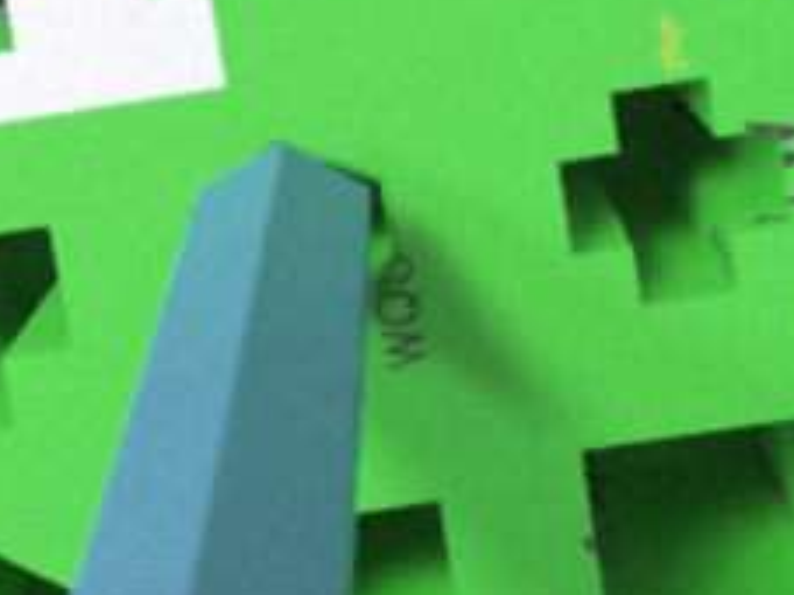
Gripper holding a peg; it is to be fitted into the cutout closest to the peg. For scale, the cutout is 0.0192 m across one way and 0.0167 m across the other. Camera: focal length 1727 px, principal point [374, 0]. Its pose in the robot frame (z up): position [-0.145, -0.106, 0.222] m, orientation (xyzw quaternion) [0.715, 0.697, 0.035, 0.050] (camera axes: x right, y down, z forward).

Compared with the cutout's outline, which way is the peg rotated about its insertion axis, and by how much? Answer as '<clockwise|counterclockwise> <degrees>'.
clockwise 9
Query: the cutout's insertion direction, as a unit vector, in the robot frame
[0.00, 0.00, -1.00]
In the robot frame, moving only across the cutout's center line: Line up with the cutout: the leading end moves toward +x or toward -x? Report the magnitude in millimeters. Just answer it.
+x, 4 mm
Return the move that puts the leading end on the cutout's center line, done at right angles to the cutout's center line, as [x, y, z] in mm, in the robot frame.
[3.9, 0.3, 0.0]
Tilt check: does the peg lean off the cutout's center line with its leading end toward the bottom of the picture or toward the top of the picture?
up
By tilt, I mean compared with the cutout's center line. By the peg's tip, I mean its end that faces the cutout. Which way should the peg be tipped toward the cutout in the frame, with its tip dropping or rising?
dropping
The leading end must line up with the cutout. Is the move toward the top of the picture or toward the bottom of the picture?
down
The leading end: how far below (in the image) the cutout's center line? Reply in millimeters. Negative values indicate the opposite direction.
-4
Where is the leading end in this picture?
[285, 233]
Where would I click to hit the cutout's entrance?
[297, 250]
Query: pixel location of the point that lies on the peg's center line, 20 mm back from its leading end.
[265, 344]
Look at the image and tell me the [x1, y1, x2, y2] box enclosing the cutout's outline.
[200, 151, 395, 347]
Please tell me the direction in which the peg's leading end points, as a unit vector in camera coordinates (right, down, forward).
[0.02, -0.28, 0.96]
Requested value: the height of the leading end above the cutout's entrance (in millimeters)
9 mm
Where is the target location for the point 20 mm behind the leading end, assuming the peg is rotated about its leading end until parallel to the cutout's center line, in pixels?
[266, 302]
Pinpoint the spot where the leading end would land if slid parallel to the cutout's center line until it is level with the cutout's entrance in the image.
[292, 208]
